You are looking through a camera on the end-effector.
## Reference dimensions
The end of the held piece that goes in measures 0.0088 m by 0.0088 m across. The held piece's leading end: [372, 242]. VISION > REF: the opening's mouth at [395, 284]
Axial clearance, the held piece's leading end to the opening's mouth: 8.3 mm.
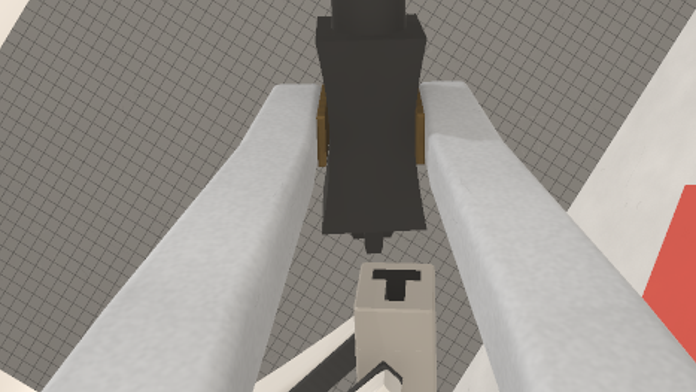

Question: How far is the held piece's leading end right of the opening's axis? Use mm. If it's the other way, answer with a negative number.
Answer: -4.0

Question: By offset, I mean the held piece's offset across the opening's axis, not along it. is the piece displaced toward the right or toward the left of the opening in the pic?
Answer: toward the left
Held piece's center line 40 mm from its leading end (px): [369, 35]

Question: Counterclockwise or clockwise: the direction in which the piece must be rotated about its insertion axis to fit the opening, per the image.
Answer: clockwise

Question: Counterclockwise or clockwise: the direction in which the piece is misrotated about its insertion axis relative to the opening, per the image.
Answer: counterclockwise

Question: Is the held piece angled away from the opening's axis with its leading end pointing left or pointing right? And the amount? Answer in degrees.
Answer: Left, 1°

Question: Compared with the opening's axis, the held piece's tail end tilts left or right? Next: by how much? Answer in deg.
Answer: Right, 1°
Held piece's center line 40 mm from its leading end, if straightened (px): [365, 34]

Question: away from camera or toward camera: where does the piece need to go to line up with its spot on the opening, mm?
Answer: toward camera, 0.8 mm

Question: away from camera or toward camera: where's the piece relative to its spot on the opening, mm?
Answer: away from camera, 0.8 mm
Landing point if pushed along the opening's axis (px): [374, 282]
